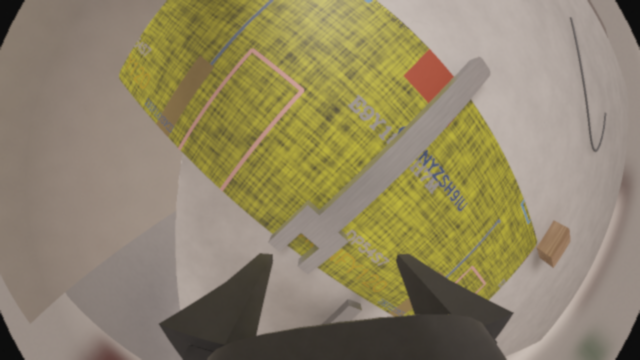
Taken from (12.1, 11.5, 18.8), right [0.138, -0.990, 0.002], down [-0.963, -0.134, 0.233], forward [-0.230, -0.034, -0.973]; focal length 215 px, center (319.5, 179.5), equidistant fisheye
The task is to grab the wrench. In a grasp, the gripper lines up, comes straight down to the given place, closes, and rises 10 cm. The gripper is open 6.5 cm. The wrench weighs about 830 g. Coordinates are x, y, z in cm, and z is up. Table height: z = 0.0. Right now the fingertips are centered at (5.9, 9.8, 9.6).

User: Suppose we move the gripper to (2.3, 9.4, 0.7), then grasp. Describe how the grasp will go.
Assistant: A finger hits the wrench on the way in.
